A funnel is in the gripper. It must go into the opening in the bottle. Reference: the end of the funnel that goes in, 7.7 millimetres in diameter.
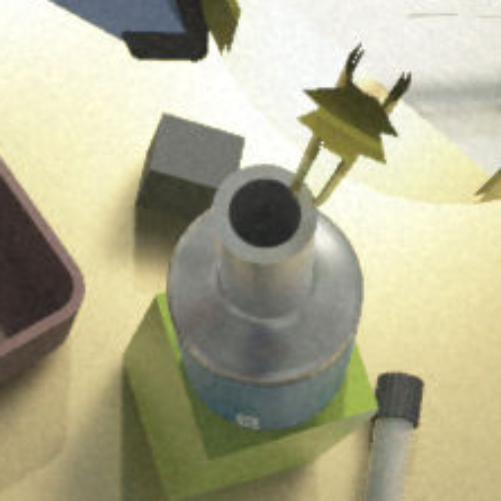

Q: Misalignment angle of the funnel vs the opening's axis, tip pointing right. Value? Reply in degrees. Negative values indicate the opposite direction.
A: -8

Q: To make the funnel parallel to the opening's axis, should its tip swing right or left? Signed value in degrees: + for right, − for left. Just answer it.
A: 8

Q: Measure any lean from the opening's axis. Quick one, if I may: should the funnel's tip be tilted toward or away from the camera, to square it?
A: Toward

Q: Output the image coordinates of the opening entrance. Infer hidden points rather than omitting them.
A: (265, 213)

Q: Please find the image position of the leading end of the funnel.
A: (310, 188)

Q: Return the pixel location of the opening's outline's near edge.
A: (263, 248)

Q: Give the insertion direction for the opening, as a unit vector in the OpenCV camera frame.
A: [-0.12, 0.18, 0.98]

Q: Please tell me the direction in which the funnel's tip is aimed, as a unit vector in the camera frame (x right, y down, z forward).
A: [-0.25, 0.12, 0.96]

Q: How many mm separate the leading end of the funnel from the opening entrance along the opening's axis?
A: 11 mm
